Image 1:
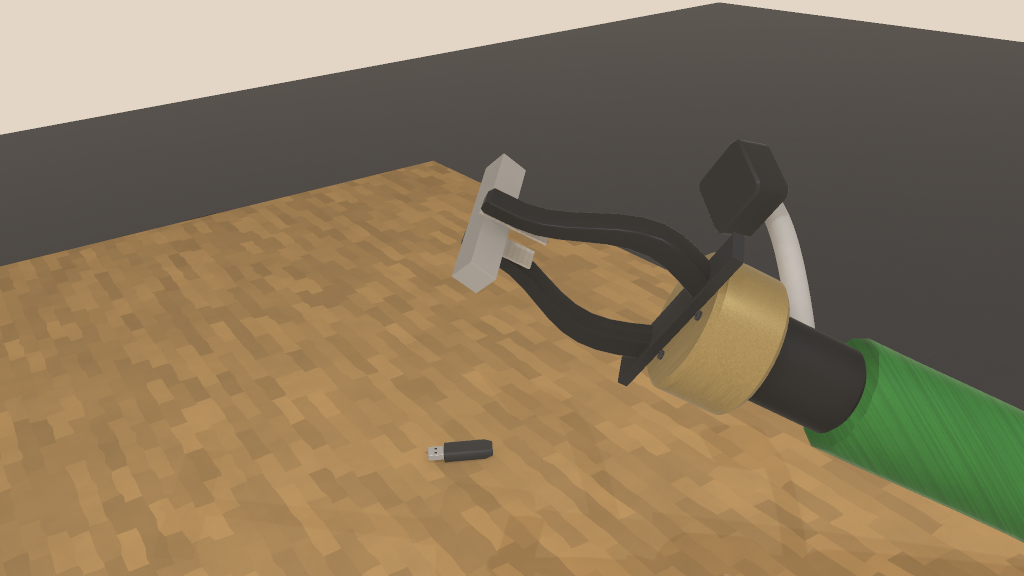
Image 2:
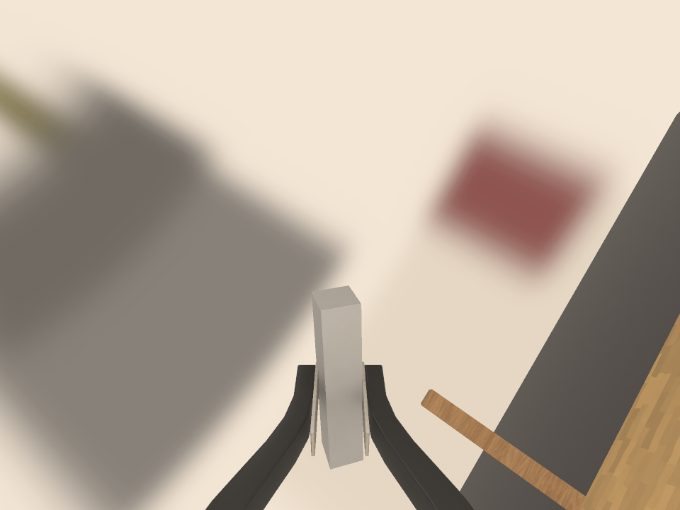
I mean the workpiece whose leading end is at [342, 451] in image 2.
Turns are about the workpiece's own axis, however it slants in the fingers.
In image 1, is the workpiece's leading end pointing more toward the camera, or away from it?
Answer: toward

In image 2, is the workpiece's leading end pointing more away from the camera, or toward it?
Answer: away

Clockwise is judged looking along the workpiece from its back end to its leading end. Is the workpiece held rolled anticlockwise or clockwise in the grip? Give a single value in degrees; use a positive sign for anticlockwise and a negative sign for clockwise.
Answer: +16

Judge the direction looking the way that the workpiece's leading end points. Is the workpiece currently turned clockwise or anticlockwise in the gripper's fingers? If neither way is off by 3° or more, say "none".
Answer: anticlockwise
